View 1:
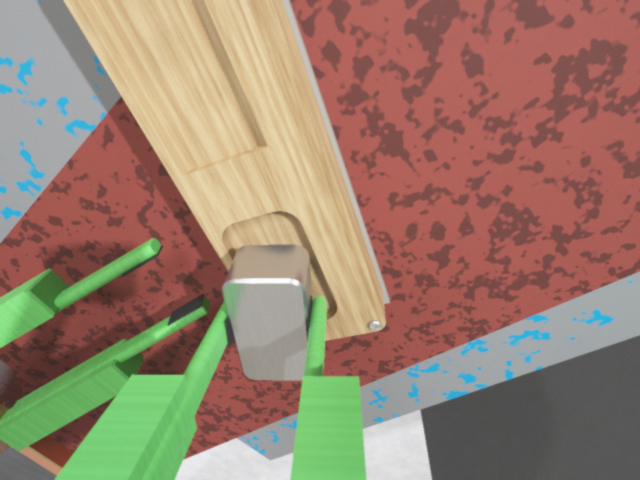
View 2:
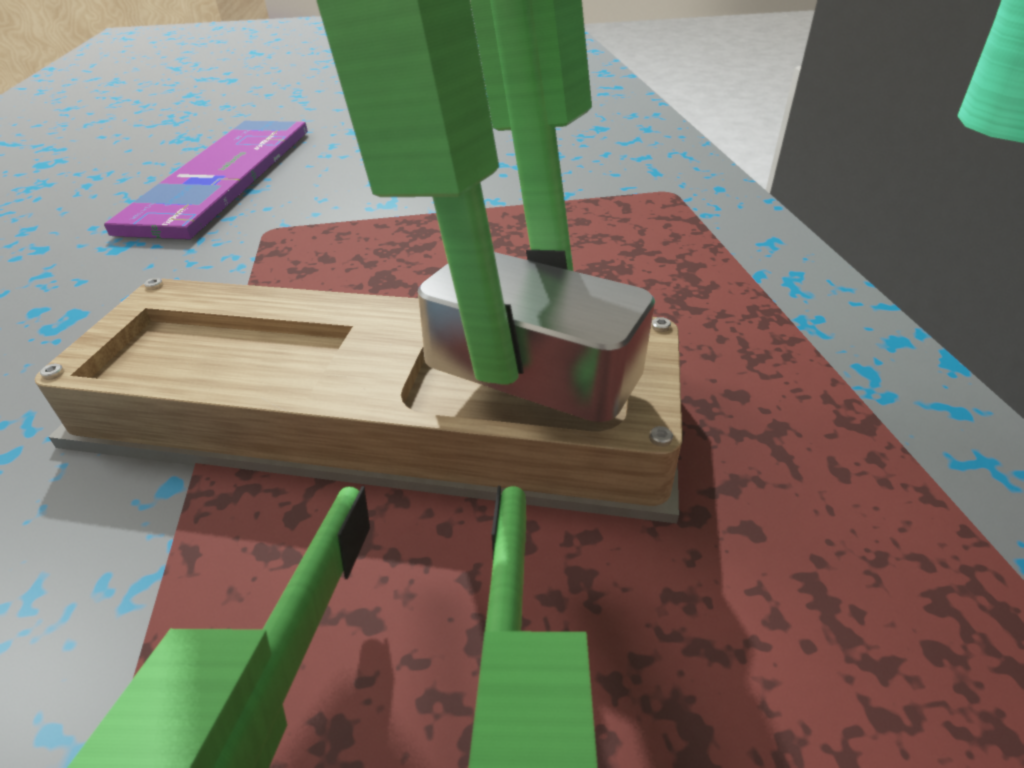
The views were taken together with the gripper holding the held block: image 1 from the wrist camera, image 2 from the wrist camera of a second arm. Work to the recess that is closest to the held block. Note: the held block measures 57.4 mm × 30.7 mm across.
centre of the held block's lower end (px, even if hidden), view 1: (278, 296)
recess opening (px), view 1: (282, 275)
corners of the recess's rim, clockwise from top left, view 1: (214, 229), (293, 205), (342, 316), (273, 330)
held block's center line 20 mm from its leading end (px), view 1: (271, 329)
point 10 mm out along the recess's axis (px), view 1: (278, 290)
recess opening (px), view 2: (517, 378)
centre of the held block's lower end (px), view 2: (533, 365)
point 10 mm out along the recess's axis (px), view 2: (516, 351)
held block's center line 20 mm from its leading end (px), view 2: (534, 303)
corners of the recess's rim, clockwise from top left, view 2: (428, 332), (630, 350), (625, 435), (391, 410)
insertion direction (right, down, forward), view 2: [0.02, 0.77, 0.64]
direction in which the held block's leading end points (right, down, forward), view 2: [0.00, 0.79, 0.62]
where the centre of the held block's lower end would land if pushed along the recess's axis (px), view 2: (533, 386)
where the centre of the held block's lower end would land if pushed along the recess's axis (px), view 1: (281, 285)
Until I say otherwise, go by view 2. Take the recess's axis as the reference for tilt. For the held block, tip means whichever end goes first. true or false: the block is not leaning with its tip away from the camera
true
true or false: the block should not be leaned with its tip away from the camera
false
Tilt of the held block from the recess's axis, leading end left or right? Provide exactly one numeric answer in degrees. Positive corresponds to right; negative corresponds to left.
-2
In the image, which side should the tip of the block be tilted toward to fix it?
Right
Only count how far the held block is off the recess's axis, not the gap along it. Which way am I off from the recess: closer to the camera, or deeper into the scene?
Closer to the camera.
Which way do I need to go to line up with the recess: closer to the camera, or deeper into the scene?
Deeper into the scene.
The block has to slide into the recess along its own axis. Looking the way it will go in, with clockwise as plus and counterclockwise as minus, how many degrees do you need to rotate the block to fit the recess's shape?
-17°
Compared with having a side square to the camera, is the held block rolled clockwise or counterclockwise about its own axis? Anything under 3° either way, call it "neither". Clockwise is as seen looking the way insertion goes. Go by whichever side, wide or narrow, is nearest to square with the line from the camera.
clockwise
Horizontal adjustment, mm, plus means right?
-4.5 mm
